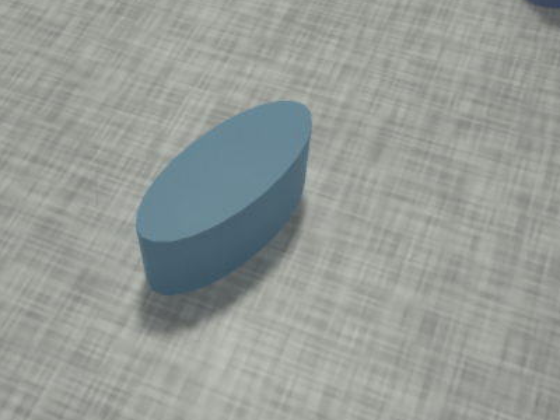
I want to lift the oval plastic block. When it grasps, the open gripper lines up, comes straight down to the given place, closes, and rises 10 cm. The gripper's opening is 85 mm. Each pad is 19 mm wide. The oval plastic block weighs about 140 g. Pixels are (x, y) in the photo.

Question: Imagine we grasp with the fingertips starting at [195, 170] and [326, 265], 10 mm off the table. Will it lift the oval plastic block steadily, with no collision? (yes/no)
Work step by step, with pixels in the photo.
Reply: Way in: clear.
The fingers overlap it by 35 mm from their tips.
Width at the pads: 43 mm
Once gripped, the pads press on it head-on.
Weight: about 140 g
Center of mass: [227, 197], 9 mm horizontally from the middle of where it's gripped
The pads can hold that.
Answer: yes
